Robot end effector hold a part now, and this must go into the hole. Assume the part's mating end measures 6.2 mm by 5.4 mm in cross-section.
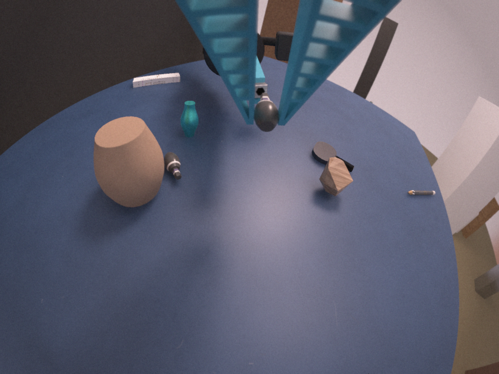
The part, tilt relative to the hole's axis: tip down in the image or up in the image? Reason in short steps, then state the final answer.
Tip at (264,95)
30 mm back along its center line: (266,123)
If it were straight, that would be at (279,110)
The difference has a component of 14.0 px down in the image
At about 1.57 px/mm, that's 14.0 / 1.57 = 8.9 mm
Its tail end leans asin(8.9 / 30) = 17° that way, so its tip points up in the image
Answer: Up
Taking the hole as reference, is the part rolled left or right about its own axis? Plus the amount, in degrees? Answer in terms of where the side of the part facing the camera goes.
Can't tell exactly from this view: somewhere between 21° left and 10° right. I'd look again from closer, or from another side.
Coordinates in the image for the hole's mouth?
(260,91)
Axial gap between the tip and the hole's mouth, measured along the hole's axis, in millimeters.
11.1 mm
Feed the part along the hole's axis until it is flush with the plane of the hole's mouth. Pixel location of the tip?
(260,91)
